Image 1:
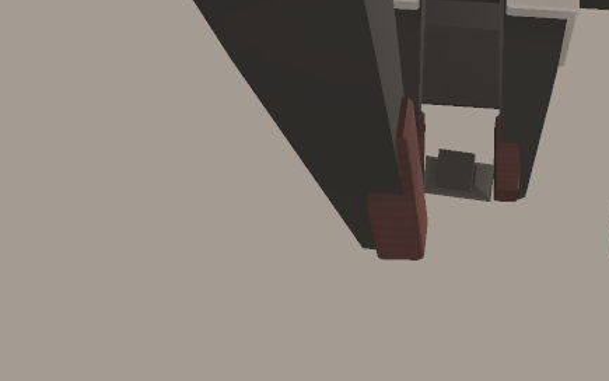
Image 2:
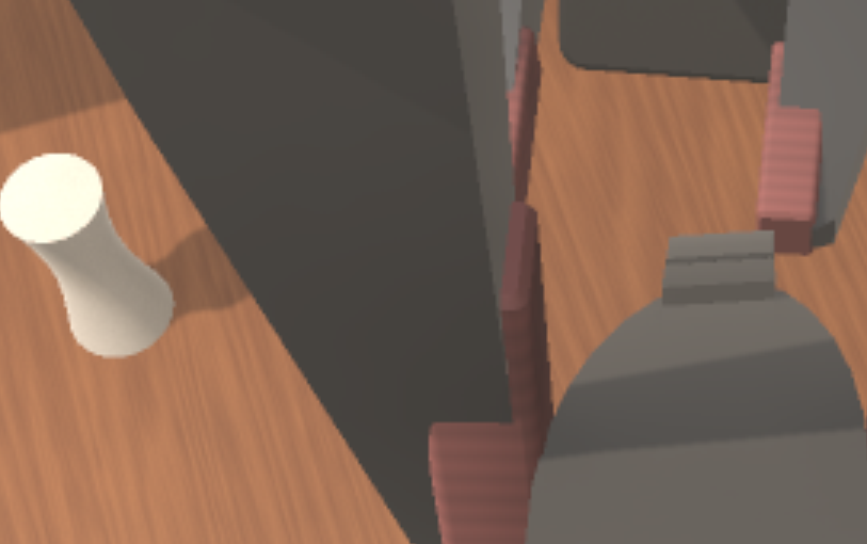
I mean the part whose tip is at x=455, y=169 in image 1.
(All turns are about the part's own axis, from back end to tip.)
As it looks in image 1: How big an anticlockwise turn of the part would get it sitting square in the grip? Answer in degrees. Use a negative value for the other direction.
5
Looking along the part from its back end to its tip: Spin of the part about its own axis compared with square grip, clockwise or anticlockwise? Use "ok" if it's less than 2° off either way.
anticlockwise
